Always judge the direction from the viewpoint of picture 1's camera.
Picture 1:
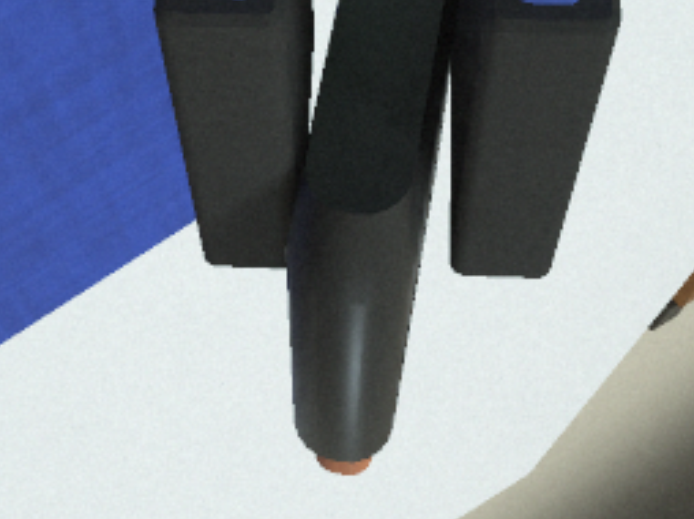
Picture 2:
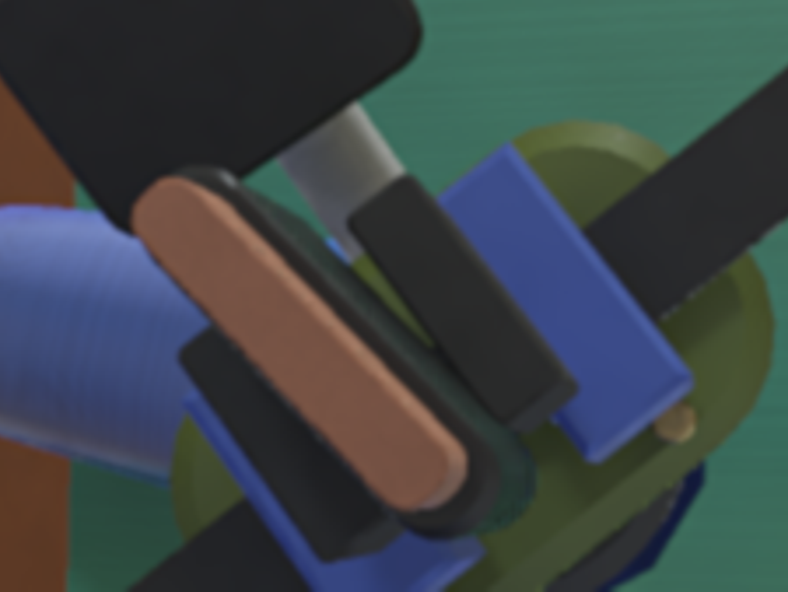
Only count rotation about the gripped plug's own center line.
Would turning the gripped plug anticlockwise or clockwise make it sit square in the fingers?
Anticlockwise
